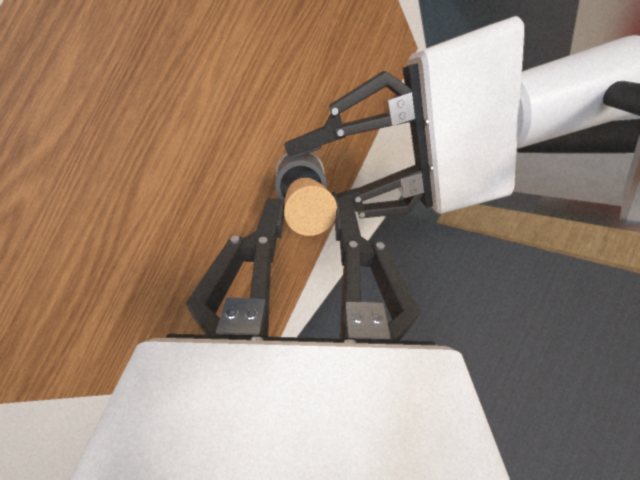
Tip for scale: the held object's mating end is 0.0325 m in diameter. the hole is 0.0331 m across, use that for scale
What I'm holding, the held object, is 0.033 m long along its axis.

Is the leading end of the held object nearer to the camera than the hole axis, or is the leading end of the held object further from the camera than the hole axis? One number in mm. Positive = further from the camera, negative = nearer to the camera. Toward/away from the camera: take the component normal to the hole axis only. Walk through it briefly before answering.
Leading end at (304, 195), hole at (301, 186)
Gap along the axis ≈ 11.1 mm
Pushed straight in, it lands at (304, 190)
Its miss has a component of 4.1 px further from the camera
Scale that way ≈ 1.22 px/mm
Offset = 4.1 / 1.22 = 3.4 mm
So: 3.4
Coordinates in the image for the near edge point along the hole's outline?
(299, 165)
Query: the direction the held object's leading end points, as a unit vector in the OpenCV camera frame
[-0.17, -0.47, 0.87]
